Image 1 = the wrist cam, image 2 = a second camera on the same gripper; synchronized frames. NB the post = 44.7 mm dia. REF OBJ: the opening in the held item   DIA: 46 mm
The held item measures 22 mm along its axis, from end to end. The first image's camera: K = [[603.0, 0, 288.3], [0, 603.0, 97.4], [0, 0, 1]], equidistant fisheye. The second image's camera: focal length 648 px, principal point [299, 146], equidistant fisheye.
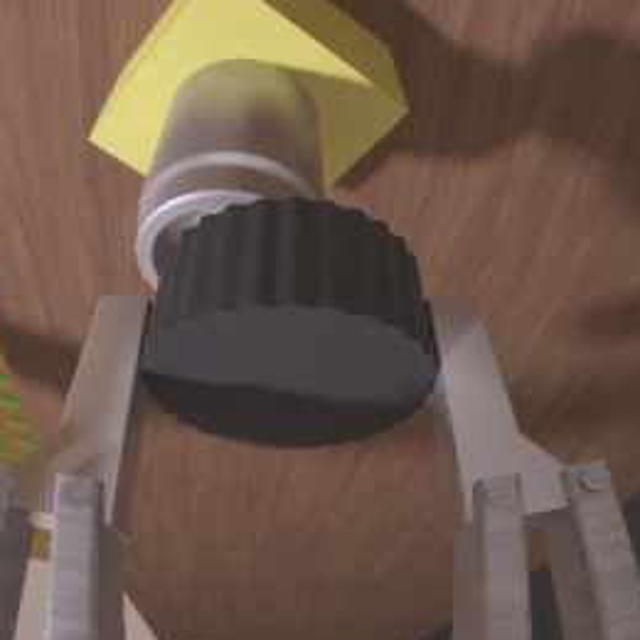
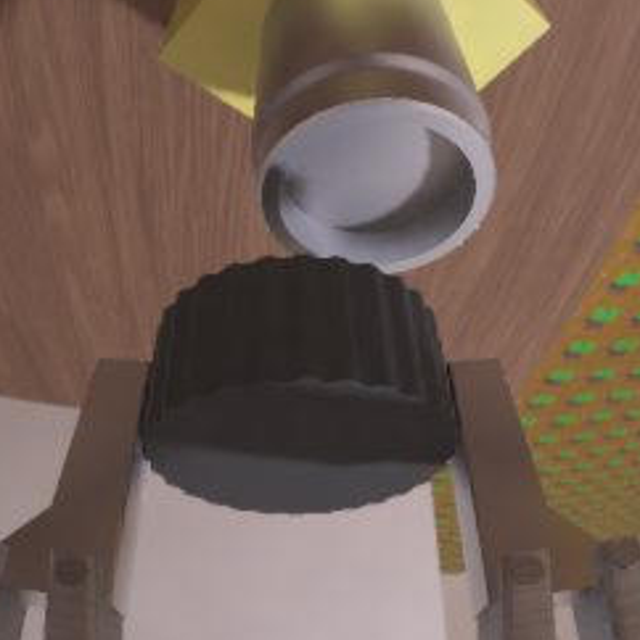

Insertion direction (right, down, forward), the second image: [0.00, -0.63, 0.78]
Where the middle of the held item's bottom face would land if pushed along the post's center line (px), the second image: [297, 257]
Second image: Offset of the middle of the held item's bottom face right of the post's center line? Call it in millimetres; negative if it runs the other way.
-15.9
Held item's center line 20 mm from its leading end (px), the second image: [300, 449]
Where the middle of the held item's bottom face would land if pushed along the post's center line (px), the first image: [290, 216]
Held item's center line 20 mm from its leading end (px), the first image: [288, 380]
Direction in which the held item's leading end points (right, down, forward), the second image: [-0.02, -0.60, 0.80]
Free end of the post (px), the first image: [227, 264]
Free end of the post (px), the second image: [378, 200]
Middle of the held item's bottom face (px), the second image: [297, 349]
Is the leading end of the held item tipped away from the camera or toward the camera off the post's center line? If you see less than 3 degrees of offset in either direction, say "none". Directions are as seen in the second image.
none
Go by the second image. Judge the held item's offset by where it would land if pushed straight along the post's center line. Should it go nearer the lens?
Yes
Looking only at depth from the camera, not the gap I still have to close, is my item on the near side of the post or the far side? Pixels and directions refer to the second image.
It's on the far side.
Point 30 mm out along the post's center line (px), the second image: [394, 336]
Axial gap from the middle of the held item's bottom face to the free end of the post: 22.0 mm
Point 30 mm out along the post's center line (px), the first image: [217, 369]
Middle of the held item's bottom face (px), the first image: [290, 291]
